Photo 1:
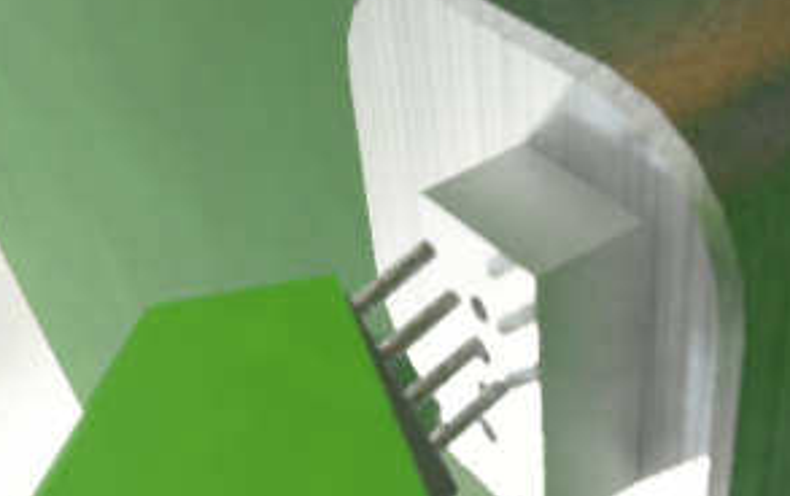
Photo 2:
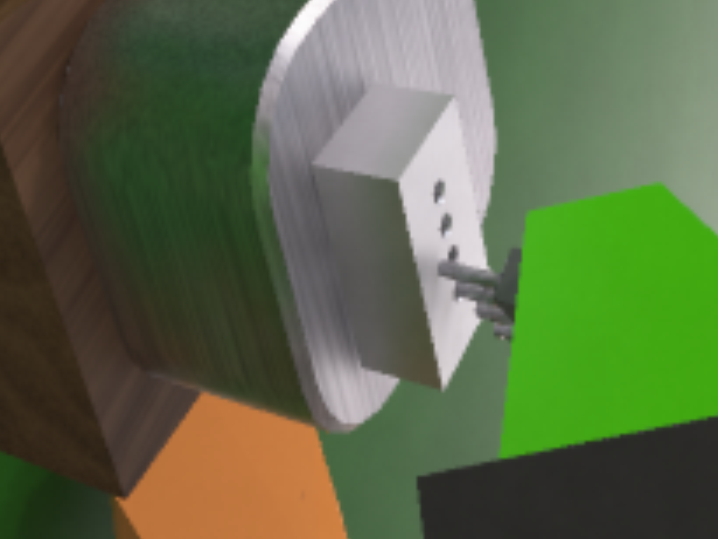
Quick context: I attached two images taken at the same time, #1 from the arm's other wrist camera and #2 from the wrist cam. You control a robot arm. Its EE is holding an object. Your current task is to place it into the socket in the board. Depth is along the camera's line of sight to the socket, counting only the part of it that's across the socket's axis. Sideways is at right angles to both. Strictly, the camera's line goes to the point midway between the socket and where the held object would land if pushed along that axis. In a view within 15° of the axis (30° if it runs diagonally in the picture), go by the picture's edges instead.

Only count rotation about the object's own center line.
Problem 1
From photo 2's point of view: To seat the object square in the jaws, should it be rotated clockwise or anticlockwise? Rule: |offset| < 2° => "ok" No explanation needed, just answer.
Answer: clockwise
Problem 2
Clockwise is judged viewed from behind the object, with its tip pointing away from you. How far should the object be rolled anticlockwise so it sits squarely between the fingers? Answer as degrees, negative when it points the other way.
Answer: -22
